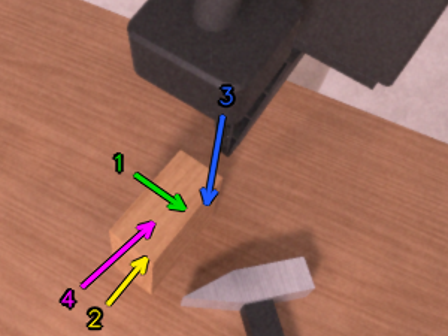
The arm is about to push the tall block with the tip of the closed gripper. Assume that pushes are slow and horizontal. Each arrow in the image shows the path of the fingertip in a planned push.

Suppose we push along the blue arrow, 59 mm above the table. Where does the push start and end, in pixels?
From (222, 116) to (206, 202)

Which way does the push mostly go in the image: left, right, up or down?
down

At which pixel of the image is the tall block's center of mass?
(165, 225)

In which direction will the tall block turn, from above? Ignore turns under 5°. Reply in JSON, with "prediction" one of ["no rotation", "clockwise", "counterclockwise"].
{"prediction": "clockwise"}
